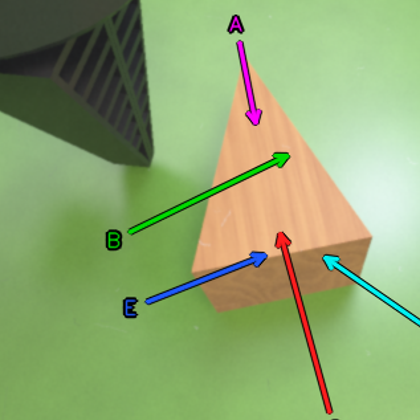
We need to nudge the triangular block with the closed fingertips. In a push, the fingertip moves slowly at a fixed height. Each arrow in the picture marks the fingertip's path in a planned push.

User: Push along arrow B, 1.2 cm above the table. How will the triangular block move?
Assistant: It slides, and turns clockwise by about 30° (seen from above).
